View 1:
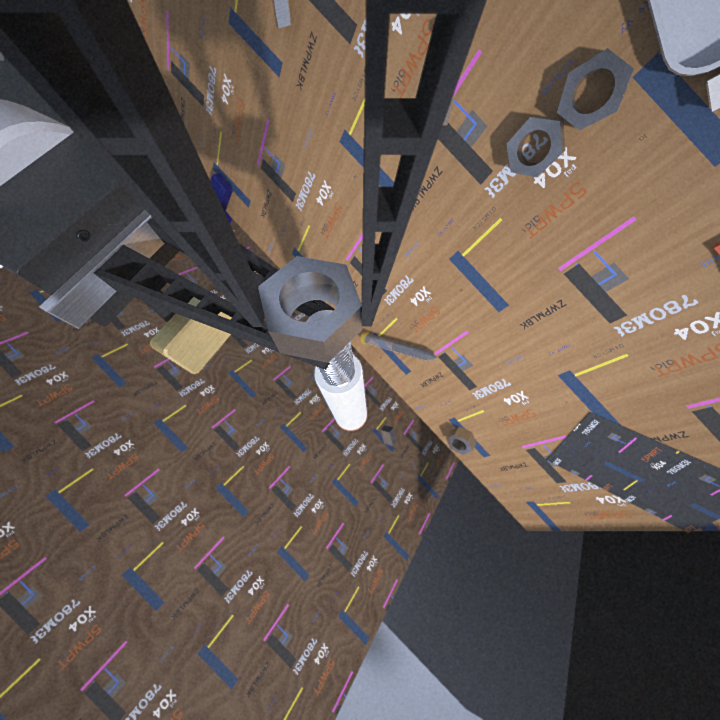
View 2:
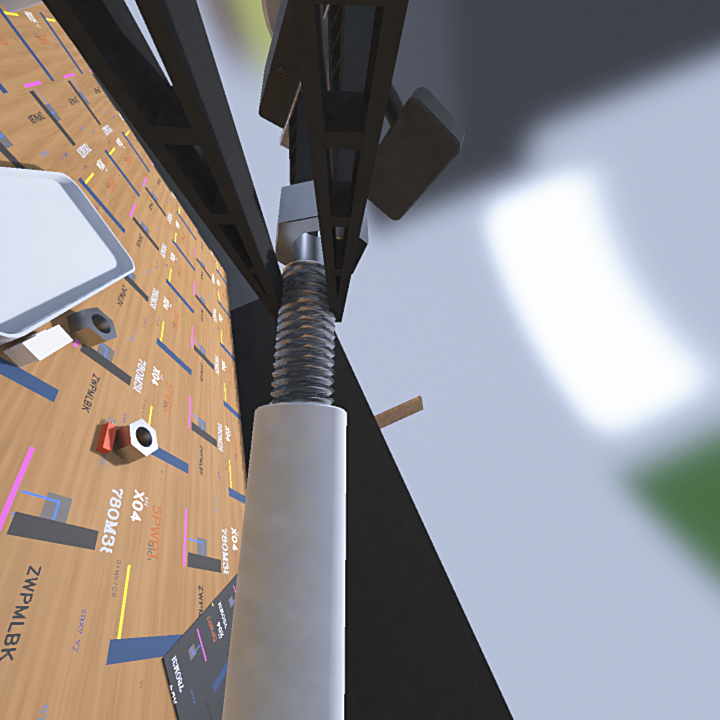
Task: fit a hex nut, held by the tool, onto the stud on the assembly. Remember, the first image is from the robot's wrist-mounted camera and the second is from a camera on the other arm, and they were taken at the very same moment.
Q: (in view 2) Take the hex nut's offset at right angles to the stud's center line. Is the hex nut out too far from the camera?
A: No
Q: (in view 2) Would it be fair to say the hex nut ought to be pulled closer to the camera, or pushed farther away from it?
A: pushed
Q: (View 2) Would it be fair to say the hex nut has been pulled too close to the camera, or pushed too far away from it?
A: pulled
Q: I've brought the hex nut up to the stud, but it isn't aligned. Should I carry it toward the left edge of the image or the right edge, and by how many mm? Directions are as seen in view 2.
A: The left edge, 3.5 mm
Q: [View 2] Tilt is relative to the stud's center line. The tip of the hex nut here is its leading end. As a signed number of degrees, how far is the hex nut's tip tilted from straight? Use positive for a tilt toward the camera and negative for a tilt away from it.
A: +2.7°
